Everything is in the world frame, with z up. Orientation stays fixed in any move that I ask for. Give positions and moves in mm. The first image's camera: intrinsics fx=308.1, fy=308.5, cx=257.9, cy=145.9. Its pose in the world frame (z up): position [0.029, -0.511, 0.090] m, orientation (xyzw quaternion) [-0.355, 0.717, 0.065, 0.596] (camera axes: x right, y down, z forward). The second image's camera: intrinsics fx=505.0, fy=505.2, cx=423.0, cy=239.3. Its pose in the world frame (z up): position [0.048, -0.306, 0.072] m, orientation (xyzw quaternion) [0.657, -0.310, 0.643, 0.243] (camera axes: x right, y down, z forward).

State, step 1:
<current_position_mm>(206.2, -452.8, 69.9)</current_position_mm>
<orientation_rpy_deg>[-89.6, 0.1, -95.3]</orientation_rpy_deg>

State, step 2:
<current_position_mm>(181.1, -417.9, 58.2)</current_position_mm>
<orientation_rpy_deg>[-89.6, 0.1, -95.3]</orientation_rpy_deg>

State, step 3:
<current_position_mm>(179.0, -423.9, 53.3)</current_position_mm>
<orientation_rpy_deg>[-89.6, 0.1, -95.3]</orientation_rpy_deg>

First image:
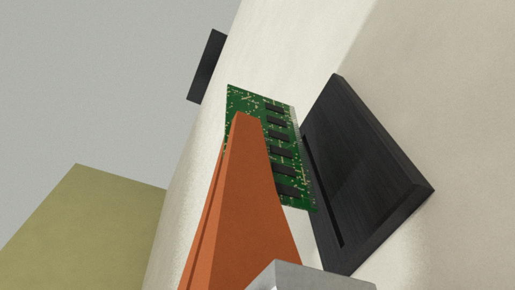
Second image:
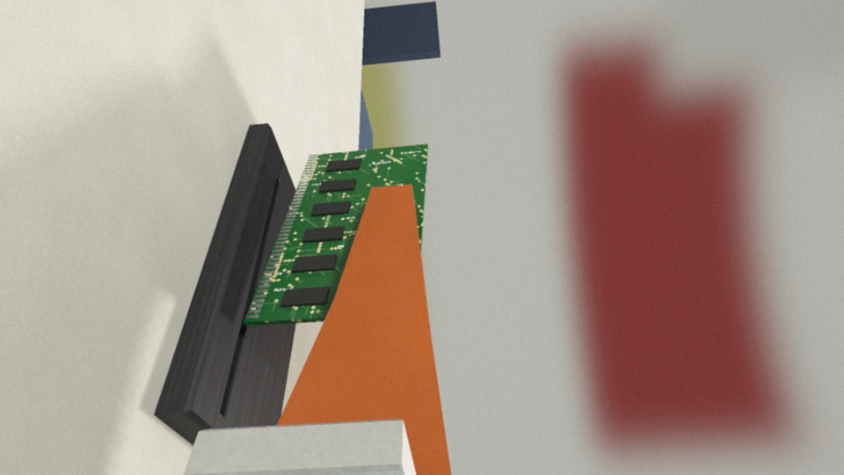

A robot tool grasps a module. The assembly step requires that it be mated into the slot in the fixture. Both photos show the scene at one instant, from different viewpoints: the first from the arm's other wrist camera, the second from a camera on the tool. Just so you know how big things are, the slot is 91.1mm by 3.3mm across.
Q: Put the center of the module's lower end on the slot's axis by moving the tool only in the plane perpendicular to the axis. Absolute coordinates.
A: (156.5, -424.0, 53.3)

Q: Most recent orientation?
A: [-89.6, 0.1, -95.3]

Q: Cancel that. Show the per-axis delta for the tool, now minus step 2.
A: (-2.1, -6.0, -4.9)

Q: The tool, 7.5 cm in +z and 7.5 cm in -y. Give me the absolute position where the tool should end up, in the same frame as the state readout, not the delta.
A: (179.0, -498.9, 128.3)
